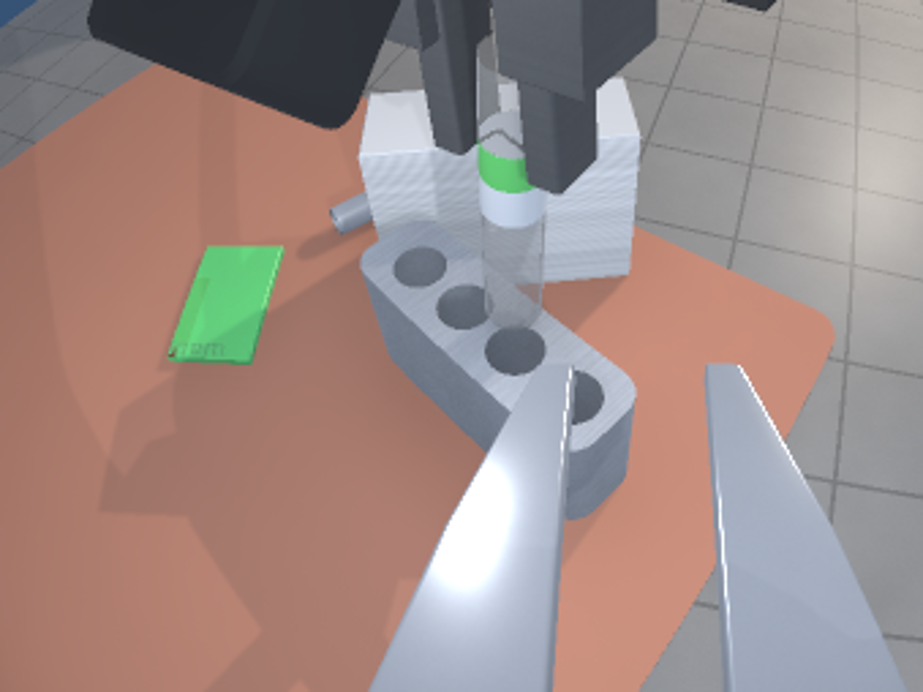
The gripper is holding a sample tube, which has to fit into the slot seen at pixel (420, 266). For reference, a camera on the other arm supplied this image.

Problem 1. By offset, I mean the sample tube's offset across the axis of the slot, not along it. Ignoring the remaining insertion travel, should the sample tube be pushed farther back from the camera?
Yes.

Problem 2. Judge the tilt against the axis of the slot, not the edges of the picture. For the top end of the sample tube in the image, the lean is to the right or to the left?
right

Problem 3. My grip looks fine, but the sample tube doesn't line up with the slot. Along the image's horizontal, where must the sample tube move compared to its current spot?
To the left of it.

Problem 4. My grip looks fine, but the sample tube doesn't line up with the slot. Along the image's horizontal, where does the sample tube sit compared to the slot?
To the right of it.

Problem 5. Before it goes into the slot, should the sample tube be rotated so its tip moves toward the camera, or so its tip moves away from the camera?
It should be rotated so its tip moves toward the camera.
